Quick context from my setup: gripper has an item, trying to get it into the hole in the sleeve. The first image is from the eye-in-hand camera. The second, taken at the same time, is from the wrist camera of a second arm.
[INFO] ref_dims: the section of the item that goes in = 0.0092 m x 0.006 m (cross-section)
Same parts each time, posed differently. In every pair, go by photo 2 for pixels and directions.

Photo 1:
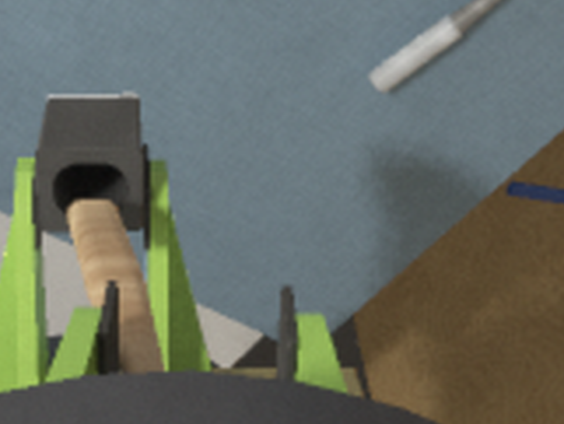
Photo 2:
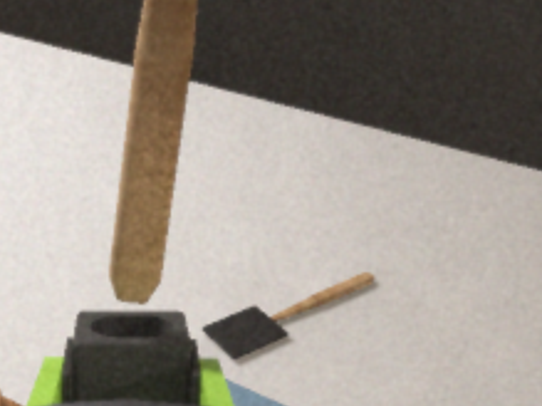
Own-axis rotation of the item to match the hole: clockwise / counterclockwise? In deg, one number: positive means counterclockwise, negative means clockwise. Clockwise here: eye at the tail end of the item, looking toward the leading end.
1.0

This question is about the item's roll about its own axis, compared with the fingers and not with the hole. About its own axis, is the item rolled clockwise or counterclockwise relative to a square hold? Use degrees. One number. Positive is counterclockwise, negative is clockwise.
0.7

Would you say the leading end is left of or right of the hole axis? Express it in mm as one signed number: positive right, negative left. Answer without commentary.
0.0

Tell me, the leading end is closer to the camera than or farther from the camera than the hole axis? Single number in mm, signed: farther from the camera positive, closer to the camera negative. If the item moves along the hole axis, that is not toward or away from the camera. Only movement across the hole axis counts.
-1.6

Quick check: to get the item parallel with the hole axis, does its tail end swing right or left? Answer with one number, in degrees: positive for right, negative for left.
-6.8
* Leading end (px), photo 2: (131,300)
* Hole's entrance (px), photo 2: (131,326)

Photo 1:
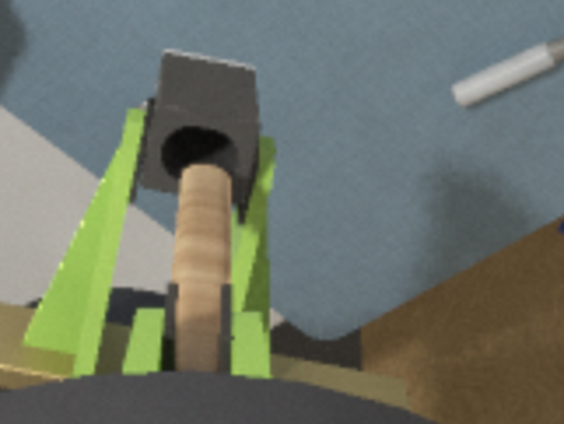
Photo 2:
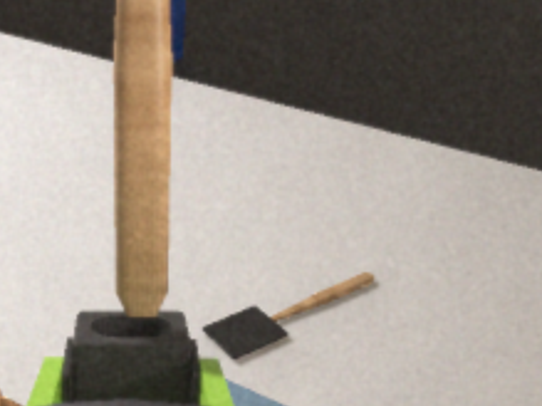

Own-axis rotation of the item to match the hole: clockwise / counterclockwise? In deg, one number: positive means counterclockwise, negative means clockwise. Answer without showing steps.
0.0

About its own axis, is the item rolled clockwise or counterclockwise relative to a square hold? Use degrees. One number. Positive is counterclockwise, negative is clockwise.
-9.5

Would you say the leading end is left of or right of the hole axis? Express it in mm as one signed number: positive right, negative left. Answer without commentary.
1.8

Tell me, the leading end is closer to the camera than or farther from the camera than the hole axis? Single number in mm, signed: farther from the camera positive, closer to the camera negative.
-1.9

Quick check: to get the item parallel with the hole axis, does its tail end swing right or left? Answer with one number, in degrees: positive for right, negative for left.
0.4
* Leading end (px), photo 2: (141,313)
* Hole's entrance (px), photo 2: (131,326)
